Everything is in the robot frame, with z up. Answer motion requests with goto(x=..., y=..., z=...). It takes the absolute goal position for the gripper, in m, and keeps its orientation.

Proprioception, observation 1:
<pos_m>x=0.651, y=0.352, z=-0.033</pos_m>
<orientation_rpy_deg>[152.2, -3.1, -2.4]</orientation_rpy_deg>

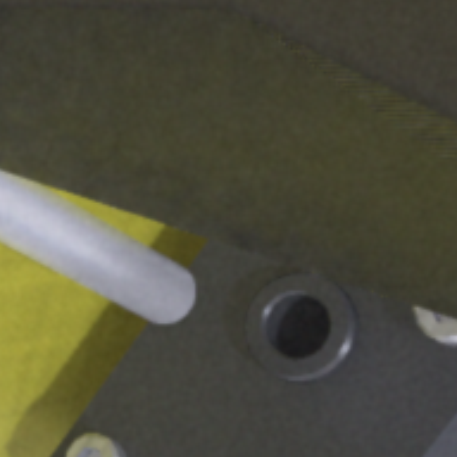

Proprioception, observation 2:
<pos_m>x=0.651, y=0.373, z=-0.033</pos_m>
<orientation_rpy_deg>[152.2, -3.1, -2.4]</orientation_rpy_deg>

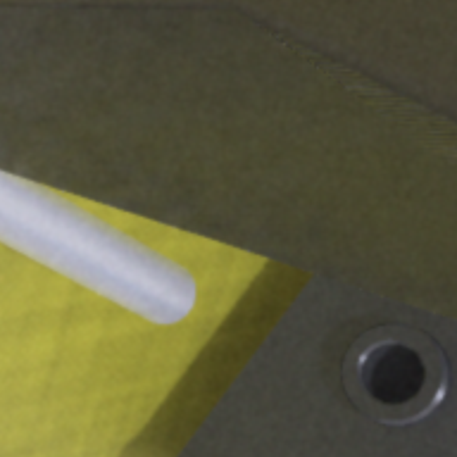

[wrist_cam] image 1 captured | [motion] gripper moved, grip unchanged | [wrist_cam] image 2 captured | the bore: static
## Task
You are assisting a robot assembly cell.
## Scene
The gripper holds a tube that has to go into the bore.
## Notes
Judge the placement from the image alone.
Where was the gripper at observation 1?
x=0.651, y=0.352, z=-0.033
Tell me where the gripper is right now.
x=0.651, y=0.373, z=-0.033
